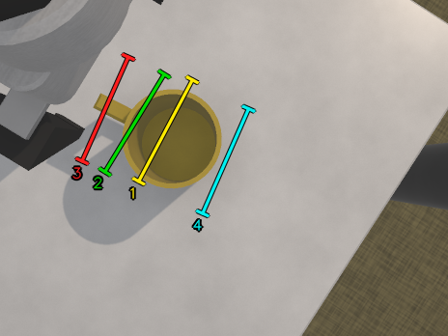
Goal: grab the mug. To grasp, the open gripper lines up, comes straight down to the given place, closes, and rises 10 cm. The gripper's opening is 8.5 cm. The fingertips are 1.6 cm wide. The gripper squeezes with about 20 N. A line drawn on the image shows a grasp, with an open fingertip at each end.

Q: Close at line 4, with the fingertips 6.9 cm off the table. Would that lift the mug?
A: No
